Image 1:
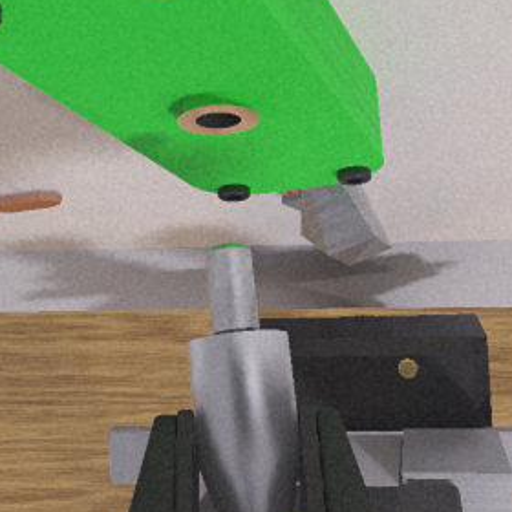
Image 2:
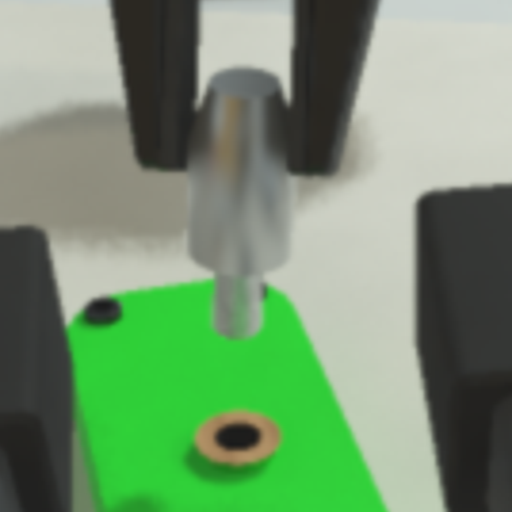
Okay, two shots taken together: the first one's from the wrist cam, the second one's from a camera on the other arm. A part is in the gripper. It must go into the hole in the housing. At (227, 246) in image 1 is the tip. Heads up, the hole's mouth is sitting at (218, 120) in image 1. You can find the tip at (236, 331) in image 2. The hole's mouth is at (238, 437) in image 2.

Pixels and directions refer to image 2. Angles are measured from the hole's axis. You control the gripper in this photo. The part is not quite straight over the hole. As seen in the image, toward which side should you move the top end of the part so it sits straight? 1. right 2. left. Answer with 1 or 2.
2
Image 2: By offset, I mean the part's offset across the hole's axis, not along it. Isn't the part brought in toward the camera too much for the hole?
Yes
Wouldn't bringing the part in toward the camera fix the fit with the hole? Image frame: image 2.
No
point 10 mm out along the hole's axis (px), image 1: (220, 198)
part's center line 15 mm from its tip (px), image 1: (240, 374)
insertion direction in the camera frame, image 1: [-0.03, -0.95, 0.31]
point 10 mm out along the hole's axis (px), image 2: (235, 367)
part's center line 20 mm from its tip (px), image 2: (241, 176)
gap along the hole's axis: 15.7 mm
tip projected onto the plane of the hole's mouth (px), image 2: (241, 442)
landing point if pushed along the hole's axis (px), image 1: (222, 123)
